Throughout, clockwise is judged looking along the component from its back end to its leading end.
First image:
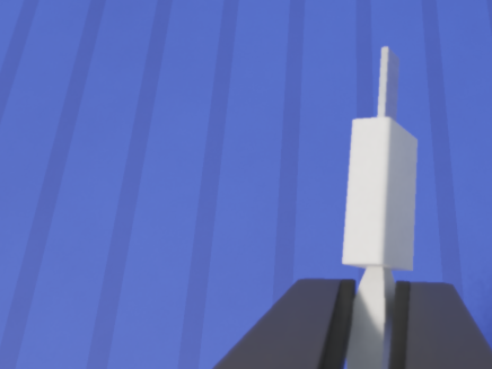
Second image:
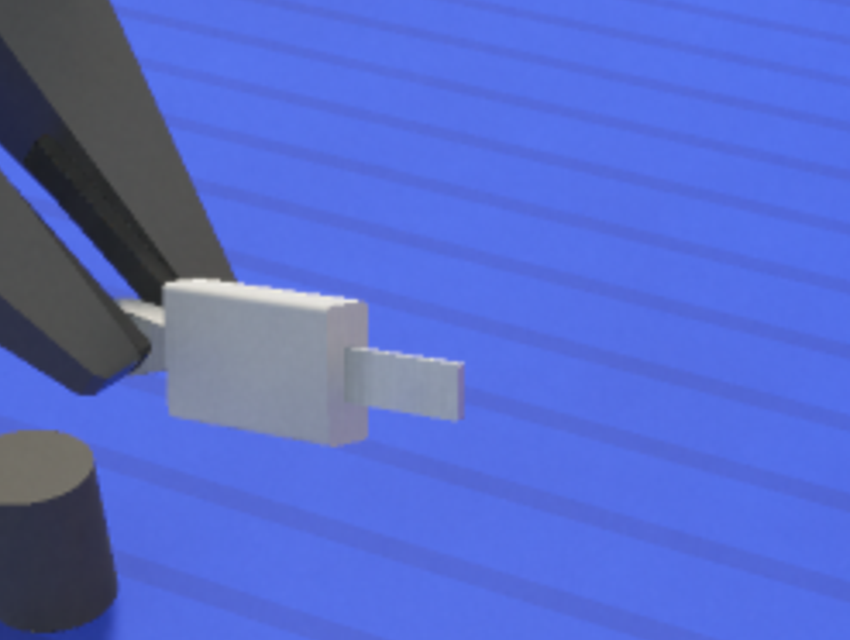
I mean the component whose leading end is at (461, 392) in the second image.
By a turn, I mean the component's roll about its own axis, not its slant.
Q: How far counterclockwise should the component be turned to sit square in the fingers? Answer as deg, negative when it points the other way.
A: -19

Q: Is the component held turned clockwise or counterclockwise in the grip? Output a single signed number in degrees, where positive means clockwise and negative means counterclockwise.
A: -19

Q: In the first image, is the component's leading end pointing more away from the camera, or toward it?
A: away
